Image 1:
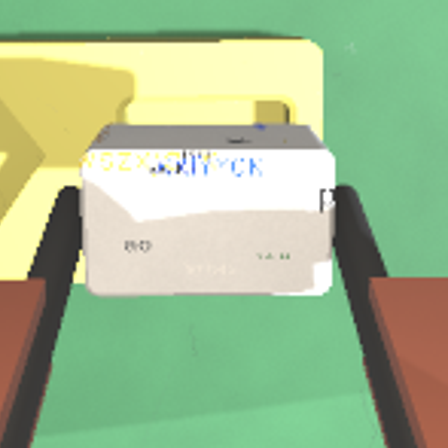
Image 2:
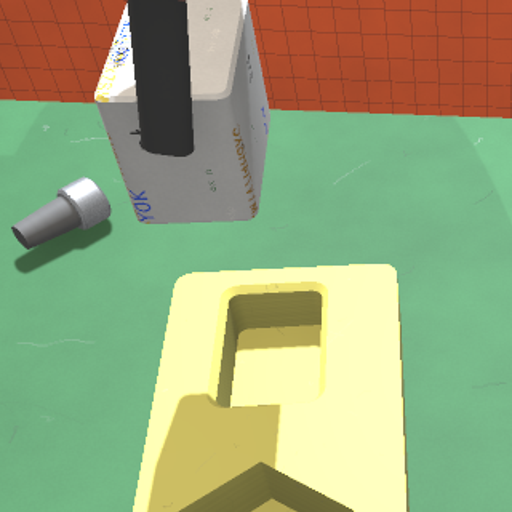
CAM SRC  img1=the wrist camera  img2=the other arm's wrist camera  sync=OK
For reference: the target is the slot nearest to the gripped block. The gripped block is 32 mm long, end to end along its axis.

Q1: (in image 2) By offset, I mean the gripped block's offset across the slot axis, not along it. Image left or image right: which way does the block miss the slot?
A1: Image left
